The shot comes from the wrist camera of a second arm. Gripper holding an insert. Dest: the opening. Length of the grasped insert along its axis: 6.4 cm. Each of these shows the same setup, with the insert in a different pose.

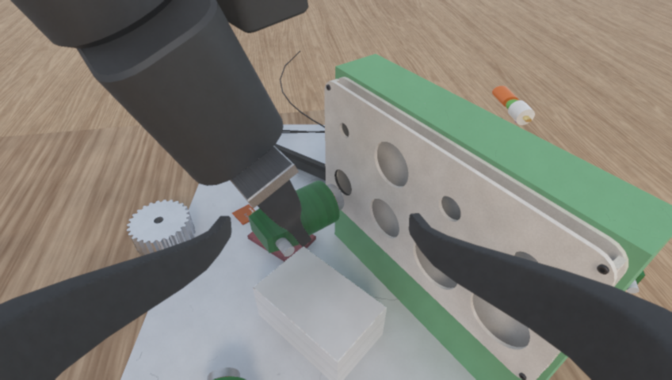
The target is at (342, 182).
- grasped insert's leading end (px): (336, 196)
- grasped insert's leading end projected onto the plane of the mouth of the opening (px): (346, 191)

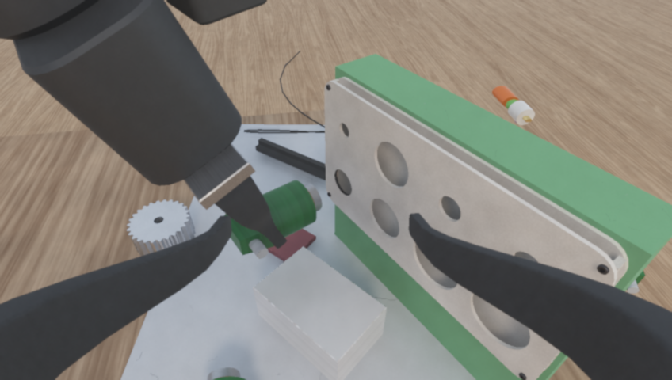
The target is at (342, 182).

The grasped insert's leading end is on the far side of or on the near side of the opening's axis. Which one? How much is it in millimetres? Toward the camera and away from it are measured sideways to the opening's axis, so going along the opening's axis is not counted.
0.0 mm
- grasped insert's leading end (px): (314, 196)
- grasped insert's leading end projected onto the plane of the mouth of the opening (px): (342, 182)

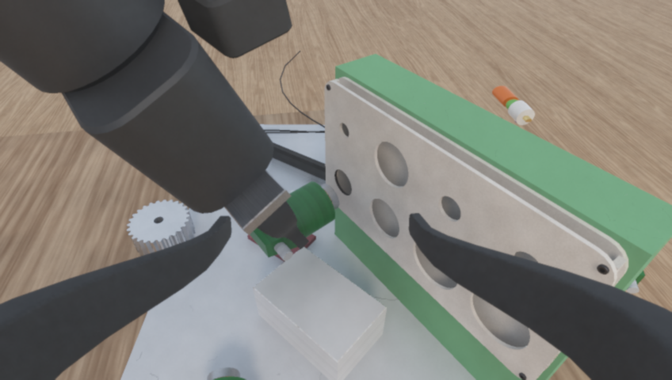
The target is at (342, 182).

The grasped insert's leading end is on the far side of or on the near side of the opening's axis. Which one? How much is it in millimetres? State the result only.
5.1 mm to the far side
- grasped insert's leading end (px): (331, 195)
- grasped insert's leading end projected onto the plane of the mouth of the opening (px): (343, 189)

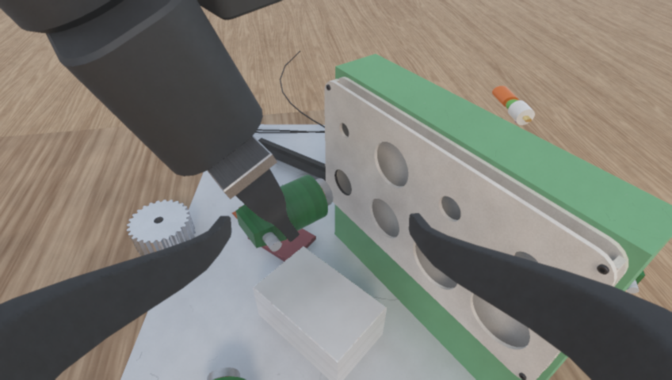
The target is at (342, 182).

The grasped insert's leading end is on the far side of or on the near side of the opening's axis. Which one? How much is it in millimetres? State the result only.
0.1 mm to the far side
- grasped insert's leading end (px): (325, 191)
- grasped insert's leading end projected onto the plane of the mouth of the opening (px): (342, 182)

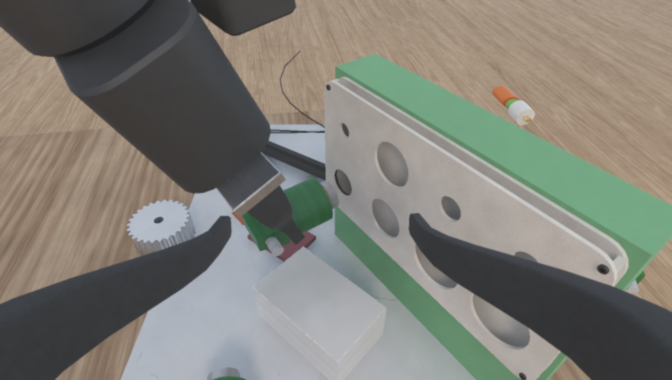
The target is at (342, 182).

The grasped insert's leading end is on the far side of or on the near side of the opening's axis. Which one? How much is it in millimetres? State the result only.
3.5 mm to the near side
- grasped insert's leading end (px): (331, 193)
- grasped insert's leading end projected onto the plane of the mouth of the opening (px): (347, 185)

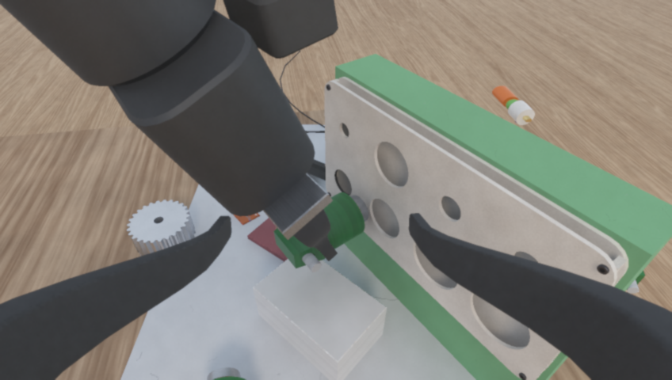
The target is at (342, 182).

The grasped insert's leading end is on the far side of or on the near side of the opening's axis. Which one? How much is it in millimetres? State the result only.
7.4 mm to the near side
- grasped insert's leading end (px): (360, 207)
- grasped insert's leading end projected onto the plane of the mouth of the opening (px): (360, 207)
